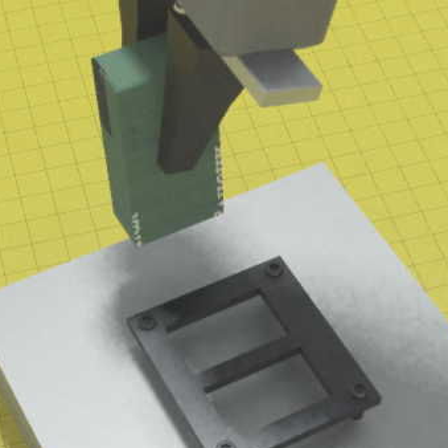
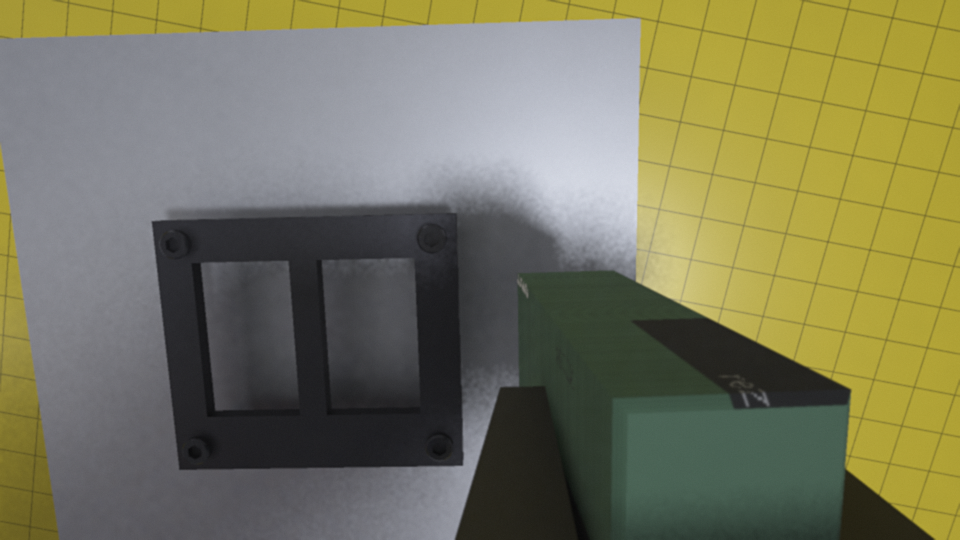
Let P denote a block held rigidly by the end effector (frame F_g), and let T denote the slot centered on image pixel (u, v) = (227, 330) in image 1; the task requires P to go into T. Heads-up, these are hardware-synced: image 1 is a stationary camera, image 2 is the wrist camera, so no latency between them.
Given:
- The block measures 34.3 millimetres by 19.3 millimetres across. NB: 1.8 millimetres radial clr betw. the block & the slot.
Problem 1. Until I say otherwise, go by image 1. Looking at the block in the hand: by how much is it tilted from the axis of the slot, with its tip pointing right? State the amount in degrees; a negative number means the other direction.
1

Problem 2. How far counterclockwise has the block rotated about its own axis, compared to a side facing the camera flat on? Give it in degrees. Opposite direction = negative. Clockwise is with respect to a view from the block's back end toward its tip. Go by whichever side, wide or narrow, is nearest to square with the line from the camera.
22

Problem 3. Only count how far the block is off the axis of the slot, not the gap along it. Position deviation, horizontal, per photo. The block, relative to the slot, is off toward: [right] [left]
Left

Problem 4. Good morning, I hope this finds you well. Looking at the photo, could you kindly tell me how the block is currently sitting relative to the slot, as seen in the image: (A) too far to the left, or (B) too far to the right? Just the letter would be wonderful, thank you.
A

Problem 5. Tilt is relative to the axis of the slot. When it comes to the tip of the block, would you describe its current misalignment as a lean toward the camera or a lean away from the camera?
Toward

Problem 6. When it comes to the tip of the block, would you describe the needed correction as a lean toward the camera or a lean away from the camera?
Away

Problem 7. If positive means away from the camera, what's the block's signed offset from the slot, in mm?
+40 mm

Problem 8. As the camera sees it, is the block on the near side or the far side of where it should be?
the far side
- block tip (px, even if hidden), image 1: (168, 215)
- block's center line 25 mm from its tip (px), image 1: (163, 162)
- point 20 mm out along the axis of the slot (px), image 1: (227, 293)
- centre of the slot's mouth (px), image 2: (369, 338)
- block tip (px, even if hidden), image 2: (564, 353)
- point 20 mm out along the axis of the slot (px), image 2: (348, 364)
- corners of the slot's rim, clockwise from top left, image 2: (316, 260), (414, 258), (420, 413), (326, 415)
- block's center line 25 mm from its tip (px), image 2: (594, 398)
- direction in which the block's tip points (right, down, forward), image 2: [-0.04, -0.15, 0.99]
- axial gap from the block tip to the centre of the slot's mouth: 1.6 cm
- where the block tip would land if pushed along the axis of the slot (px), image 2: (555, 333)
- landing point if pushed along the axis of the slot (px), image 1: (171, 245)

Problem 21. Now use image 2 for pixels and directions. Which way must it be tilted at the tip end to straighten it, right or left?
right

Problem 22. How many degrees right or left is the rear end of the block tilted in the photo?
3° right.
